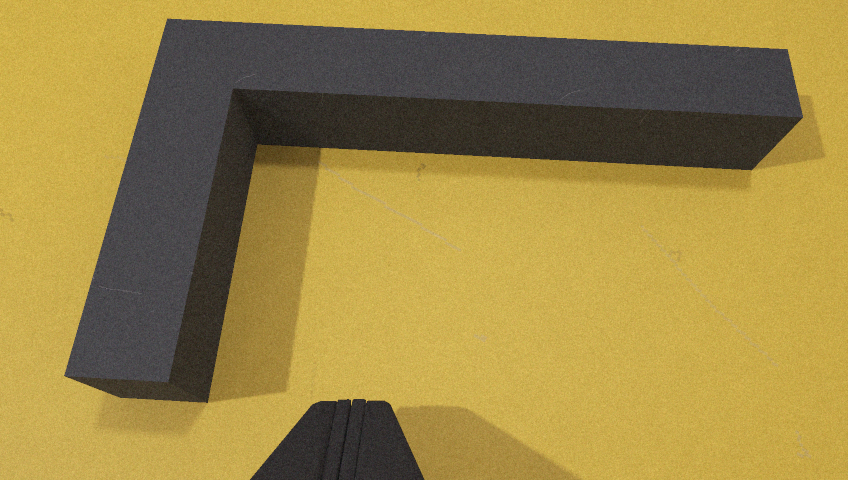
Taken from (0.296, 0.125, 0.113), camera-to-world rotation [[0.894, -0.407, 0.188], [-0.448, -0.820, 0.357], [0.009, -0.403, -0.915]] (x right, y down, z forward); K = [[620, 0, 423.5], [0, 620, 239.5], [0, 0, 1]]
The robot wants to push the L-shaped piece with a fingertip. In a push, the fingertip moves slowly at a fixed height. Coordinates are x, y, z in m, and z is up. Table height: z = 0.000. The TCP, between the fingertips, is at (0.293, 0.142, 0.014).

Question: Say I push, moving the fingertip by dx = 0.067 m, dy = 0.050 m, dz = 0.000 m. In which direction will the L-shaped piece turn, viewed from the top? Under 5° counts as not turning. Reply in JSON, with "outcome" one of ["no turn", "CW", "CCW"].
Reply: {"outcome": "CCW"}

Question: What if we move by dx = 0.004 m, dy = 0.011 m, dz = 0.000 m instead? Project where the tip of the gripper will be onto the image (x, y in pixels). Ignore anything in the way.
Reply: (344, 339)

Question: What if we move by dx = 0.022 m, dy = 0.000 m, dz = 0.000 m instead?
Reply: (474, 351)

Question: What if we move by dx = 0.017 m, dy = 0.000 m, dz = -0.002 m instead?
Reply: (451, 365)
